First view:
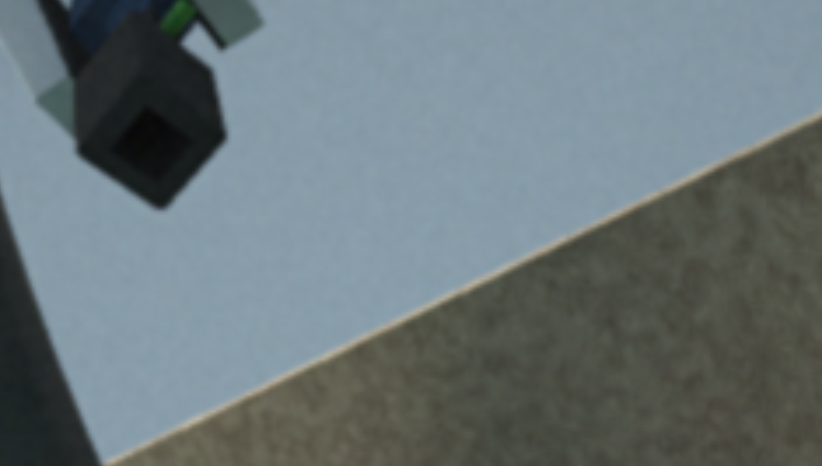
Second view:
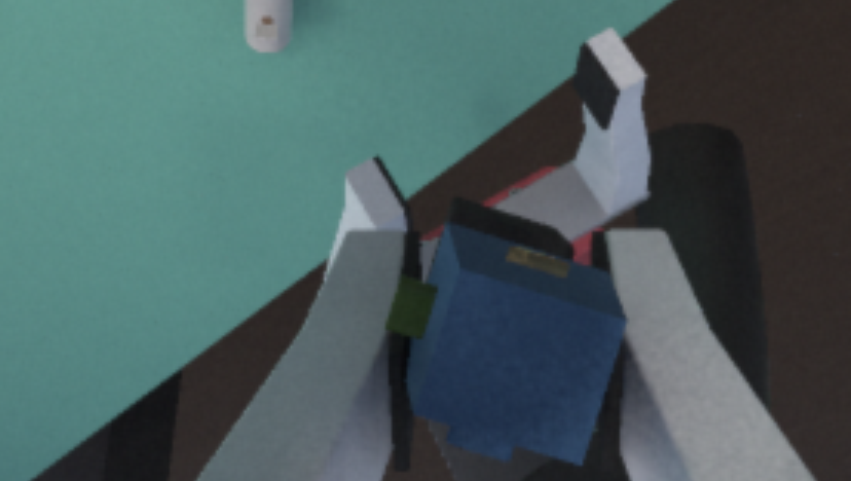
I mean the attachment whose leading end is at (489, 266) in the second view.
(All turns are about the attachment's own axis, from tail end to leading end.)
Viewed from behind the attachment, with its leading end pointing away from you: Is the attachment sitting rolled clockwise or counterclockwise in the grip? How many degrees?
18° clockwise

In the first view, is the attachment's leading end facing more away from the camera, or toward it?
toward

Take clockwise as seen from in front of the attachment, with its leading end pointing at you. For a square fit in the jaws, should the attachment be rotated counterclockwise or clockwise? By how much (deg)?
18° clockwise

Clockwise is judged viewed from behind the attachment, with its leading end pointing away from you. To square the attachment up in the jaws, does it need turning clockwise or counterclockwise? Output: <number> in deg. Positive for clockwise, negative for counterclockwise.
-18
